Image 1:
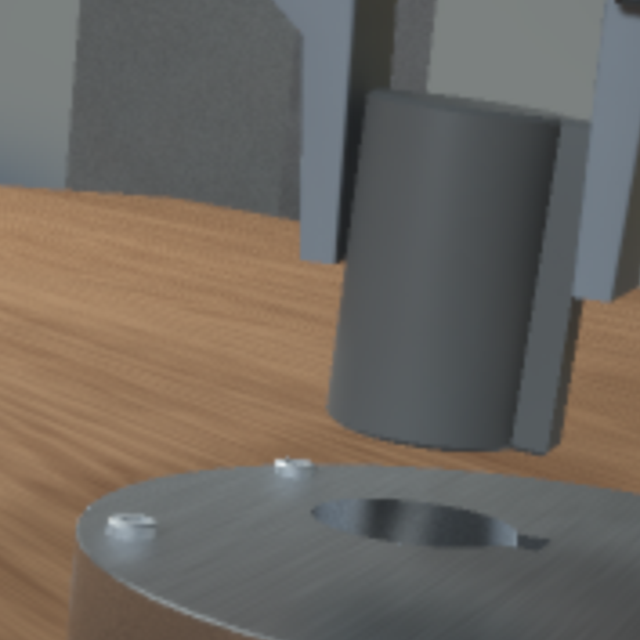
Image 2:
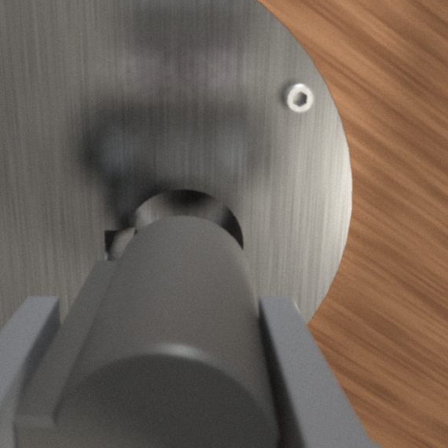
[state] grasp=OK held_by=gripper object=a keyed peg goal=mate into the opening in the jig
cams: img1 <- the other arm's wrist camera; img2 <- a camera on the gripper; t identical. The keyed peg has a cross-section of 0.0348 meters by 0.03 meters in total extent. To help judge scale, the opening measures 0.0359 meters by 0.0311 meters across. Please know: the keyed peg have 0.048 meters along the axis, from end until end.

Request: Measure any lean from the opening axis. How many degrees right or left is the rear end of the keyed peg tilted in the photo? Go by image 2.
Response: 3° left.
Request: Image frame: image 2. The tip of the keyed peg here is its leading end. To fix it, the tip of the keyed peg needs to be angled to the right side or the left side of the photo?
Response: It needs to be angled to the left side.
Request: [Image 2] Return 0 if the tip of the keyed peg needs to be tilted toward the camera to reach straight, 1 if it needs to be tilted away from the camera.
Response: 0
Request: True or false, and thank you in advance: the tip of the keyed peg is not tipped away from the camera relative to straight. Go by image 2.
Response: False
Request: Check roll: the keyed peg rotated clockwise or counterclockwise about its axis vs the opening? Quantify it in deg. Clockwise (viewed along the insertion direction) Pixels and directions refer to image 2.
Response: 0°
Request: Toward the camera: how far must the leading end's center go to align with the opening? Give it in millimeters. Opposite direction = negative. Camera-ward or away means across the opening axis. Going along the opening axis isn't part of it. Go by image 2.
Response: 0.4
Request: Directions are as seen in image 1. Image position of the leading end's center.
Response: (425, 426)
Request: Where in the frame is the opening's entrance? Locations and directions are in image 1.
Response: (414, 522)
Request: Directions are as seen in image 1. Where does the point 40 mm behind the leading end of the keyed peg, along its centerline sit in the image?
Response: (464, 158)
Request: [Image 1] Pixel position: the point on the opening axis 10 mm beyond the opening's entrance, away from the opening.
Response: (421, 456)
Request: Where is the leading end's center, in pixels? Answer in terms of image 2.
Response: (183, 276)
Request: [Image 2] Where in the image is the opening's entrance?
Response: (183, 246)
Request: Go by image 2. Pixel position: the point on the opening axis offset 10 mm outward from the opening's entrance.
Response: (183, 265)
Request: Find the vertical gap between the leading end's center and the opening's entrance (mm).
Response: 14.5 mm
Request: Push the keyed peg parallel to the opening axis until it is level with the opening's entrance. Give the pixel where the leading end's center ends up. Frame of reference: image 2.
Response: (184, 247)
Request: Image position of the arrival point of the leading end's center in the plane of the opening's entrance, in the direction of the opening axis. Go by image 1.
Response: (414, 521)
